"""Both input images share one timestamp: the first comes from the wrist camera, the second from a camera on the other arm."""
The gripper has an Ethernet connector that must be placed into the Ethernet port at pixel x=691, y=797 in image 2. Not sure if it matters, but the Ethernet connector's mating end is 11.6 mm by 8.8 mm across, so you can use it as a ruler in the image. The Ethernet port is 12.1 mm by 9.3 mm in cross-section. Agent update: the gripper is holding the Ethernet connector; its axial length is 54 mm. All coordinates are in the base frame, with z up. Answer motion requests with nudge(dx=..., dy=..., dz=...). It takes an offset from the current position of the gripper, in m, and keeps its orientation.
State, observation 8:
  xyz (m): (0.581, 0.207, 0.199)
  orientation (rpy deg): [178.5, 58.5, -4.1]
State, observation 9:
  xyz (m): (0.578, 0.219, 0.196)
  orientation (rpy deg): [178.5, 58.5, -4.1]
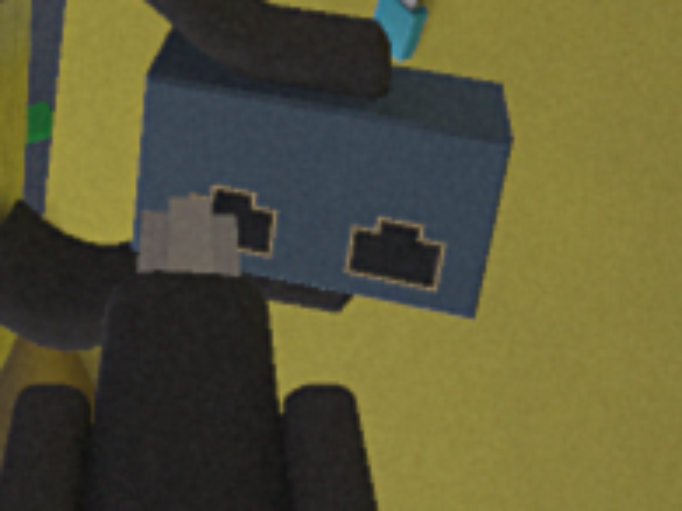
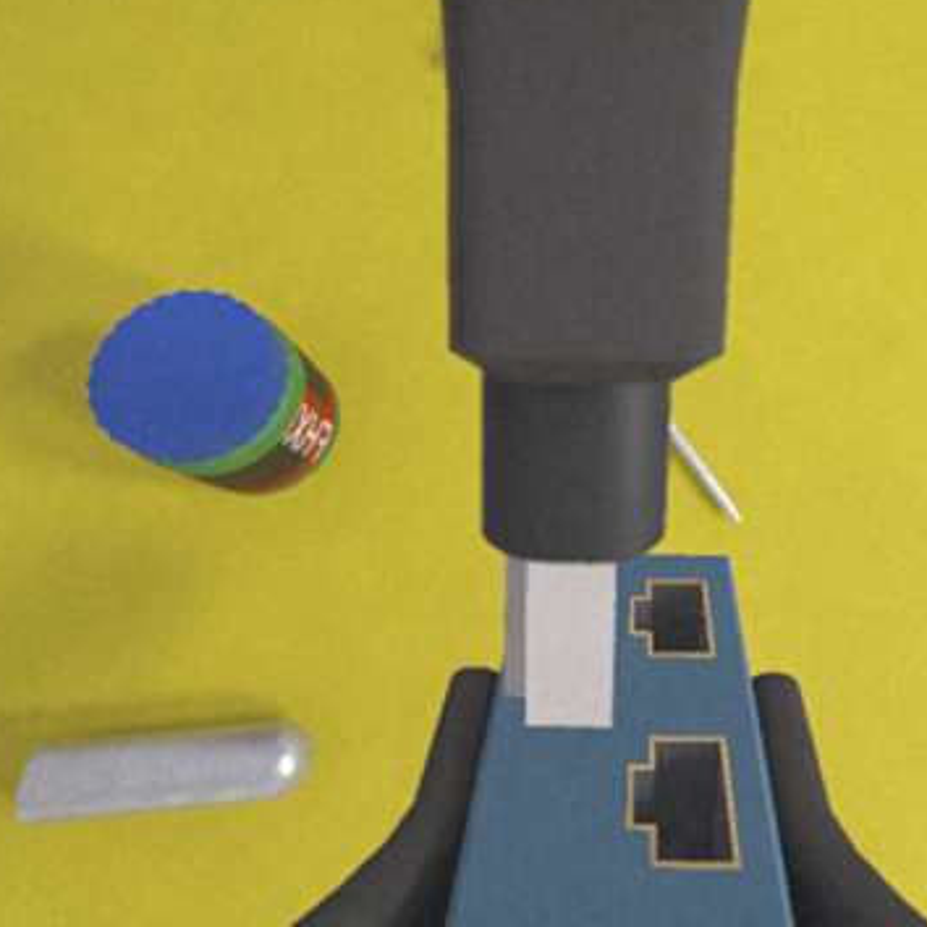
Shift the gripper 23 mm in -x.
nudge(dx=-0.023, dy=0.000, dz=0.000)
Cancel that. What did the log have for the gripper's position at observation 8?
(0.581, 0.207, 0.199)
